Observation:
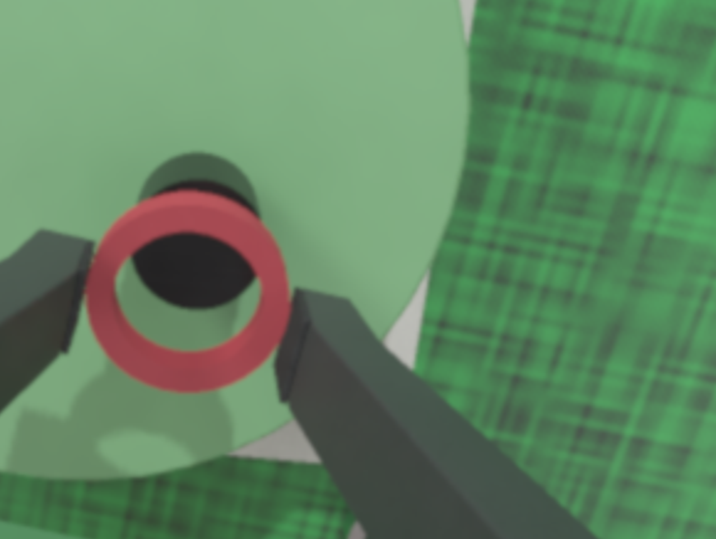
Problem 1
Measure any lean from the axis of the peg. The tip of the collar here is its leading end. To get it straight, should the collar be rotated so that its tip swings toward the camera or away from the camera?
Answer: Away from the camera
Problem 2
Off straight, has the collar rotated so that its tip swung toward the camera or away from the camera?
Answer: Toward the camera
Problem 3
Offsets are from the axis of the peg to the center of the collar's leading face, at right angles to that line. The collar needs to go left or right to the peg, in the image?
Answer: Right
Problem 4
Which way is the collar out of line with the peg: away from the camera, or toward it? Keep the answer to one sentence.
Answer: It is out of line away from the camera.
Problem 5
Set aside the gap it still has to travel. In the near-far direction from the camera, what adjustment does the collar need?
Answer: Move it nearer the camera.
